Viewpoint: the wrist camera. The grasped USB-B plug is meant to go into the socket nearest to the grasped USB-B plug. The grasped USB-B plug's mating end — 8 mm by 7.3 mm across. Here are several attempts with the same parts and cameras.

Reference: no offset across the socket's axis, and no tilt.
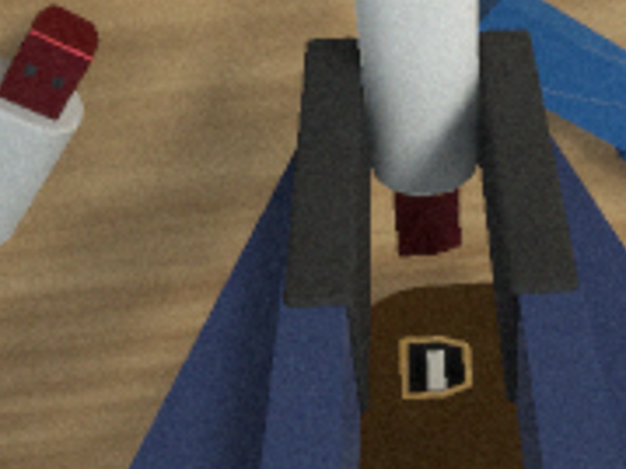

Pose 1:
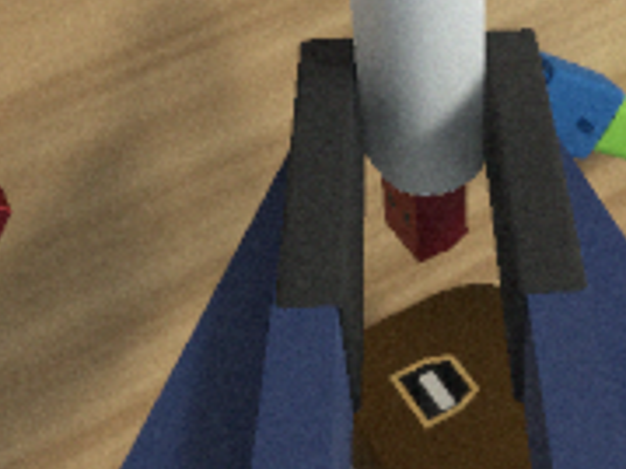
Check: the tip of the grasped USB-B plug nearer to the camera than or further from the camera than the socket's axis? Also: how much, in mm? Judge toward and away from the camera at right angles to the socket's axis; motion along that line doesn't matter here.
nearer, 0.1 mm
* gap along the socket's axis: 29.6 mm
